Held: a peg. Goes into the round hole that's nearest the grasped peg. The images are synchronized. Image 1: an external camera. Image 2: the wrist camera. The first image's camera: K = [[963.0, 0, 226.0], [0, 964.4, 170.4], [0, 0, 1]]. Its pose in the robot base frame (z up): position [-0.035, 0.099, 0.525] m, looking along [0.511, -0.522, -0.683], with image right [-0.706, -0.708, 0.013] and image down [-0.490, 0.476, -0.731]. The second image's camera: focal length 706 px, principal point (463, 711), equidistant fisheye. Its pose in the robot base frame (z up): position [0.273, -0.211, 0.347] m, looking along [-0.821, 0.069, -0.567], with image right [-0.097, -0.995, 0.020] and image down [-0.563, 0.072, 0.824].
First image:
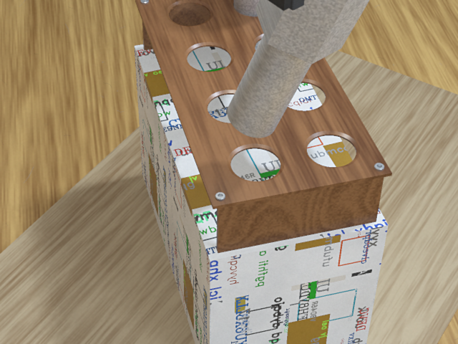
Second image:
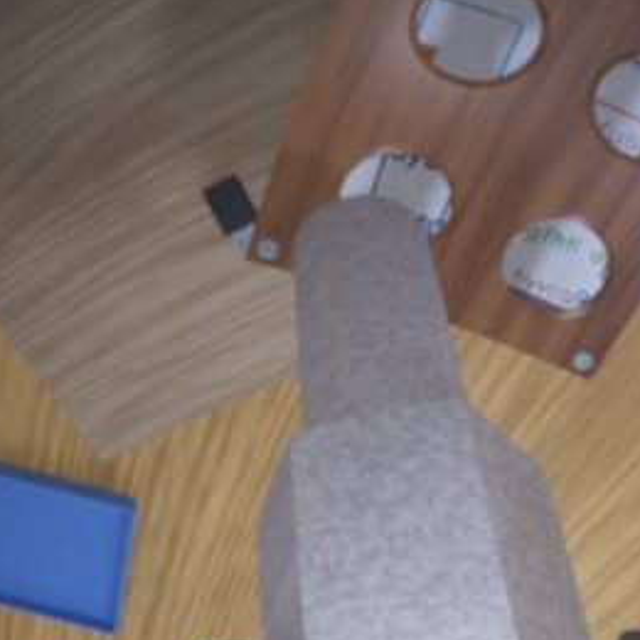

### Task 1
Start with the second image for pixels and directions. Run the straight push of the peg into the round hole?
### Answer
No. Swing the peg's tail end 14° left and 14° toward the camera, pivoting on its tip. Move the peg 4.4 mm right and 2.2 mm toward the camera. Then slide it straight in.

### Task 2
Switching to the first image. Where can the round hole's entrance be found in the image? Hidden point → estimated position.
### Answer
(255, 162)

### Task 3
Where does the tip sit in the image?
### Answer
(251, 117)

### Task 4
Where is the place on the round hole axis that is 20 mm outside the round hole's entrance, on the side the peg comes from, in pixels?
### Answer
(257, 135)

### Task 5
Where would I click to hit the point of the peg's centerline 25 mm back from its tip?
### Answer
(268, 86)

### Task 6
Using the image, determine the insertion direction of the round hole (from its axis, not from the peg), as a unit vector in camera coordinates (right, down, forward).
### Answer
[-0.01, 0.73, 0.68]

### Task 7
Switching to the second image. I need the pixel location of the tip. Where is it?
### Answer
(360, 248)

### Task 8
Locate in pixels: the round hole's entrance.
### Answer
(394, 204)

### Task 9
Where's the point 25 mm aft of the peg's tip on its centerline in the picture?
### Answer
(371, 321)

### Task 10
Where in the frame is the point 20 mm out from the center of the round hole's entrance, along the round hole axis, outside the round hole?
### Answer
(389, 225)

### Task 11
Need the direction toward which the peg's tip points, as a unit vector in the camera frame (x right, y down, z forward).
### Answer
[-0.17, -0.94, 0.29]

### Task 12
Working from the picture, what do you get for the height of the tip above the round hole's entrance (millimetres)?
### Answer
35.4

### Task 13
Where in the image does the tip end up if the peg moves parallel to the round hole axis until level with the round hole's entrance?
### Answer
(374, 207)

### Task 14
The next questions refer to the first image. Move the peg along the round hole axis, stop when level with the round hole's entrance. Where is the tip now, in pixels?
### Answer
(249, 167)
